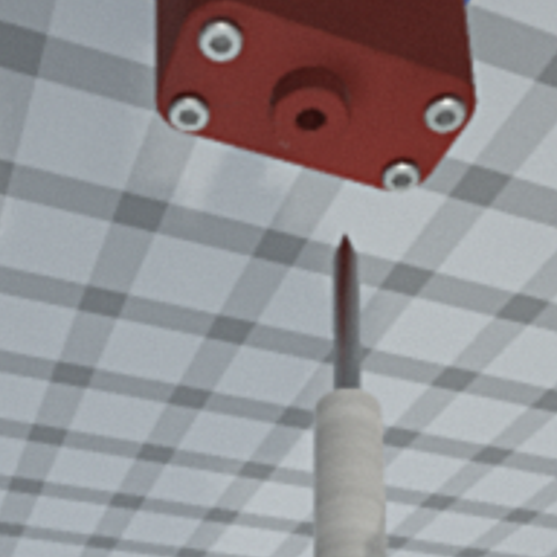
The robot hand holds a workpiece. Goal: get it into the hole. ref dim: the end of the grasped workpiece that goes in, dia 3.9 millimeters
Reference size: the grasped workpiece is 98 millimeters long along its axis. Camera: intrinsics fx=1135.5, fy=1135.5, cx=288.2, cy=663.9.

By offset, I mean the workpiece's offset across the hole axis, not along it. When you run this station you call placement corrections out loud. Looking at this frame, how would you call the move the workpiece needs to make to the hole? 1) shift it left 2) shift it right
1
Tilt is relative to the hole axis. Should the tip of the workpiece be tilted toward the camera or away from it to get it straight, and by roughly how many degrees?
Toward the camera, 13.7°
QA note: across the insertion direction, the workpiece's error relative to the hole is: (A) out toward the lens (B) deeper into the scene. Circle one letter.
B
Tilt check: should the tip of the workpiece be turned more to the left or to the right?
left
